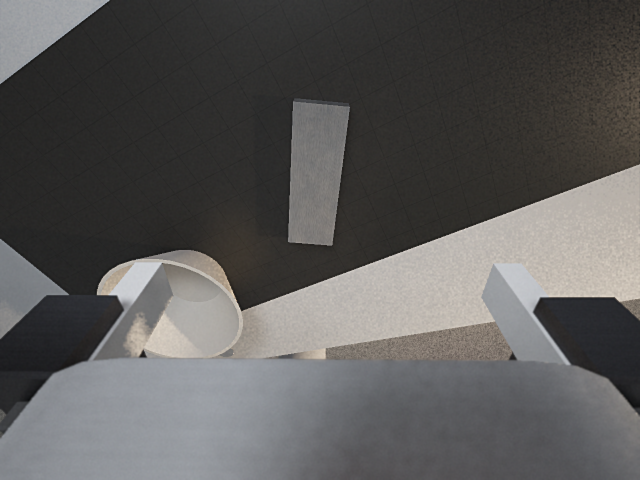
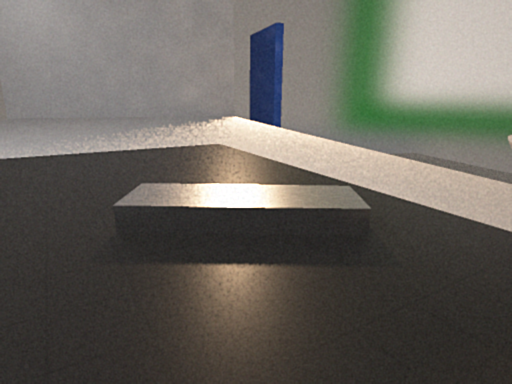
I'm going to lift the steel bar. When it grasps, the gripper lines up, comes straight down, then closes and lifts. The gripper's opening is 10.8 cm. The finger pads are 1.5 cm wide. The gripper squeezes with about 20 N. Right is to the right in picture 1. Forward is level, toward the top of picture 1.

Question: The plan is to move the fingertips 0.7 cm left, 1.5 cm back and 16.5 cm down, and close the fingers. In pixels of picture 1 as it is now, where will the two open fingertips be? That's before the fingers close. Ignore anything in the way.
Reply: (249, 159) and (384, 158)

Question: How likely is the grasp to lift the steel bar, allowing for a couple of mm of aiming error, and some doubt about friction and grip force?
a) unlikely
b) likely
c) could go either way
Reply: c

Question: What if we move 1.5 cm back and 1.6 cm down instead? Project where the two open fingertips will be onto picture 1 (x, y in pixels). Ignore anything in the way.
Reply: (195, 280) and (458, 281)

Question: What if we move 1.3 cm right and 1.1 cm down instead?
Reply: (215, 257) and (506, 258)

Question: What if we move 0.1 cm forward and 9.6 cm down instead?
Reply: (235, 172) and (417, 172)

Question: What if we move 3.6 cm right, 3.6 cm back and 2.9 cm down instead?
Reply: (287, 296) and (514, 297)
